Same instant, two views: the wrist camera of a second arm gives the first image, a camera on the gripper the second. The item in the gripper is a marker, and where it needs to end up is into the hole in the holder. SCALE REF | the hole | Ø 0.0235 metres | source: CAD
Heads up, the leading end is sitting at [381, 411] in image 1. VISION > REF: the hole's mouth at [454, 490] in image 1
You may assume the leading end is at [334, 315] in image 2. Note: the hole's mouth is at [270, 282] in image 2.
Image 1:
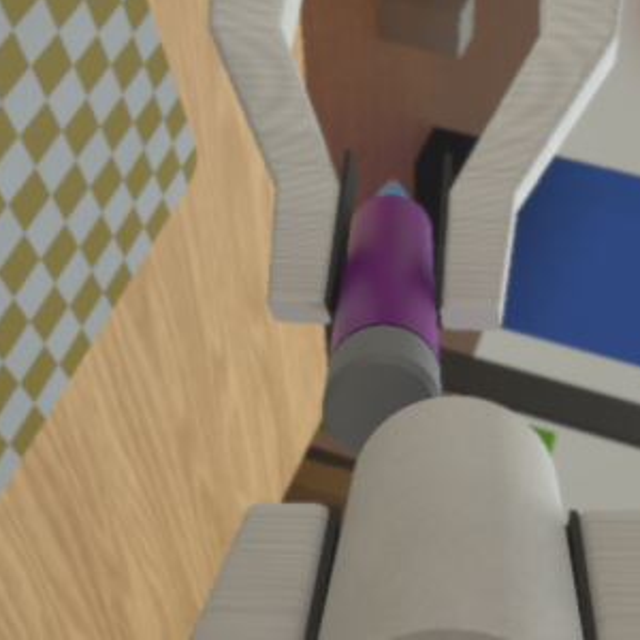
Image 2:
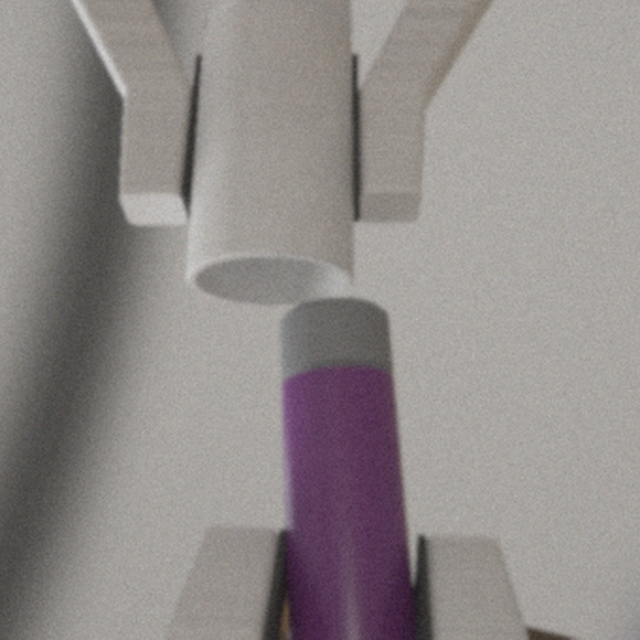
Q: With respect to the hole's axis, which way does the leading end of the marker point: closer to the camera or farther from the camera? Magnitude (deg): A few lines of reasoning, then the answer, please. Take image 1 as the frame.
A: Leading end at [381, 411]
50 mm back along its center line: [388, 268]
If it were straight, that would be at [404, 286]
The difference has a component of 17.0 px closer to the camera
At about 5.27 px/mm, that's 17.0 / 5.27 = 3.2 mm
Its rear end leans asin(3.2 / 50) = 4° that way, so its leading end points farther from the camera
Final answer: farther, 4 degrees

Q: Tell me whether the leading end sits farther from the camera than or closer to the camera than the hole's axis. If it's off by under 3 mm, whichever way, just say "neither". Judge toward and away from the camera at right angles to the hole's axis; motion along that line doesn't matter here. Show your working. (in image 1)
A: Image 1: leading end at [381, 411], hole at [454, 490]
Image 2: leading end at [334, 315], hole at [270, 282]
Let g be the gap along the axis, d the offset away from image 1's camera, and s the offset to the right in image 1
s ≈ -10.6 mm
In image 1 it looks 9.8 mm out along the axis: 0.5 g - 0.86 d - 0.07 s = 9.8
In image 2 it looks 4.6 mm out along the axis: 0.95 g + 0.32 d + 0.06 s = 4.6
Solving: g = 7.6 mm, d = -6.1 mm
Final answer: closer
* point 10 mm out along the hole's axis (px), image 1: [455, 452]
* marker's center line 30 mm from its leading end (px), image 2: [346, 530]
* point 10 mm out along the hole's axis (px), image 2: [269, 345]
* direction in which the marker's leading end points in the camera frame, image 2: [-0.08, -0.87, 0.48]
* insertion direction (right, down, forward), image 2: [-0.02, -0.91, 0.42]
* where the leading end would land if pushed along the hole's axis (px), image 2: [334, 266]
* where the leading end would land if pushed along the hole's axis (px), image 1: [376, 437]
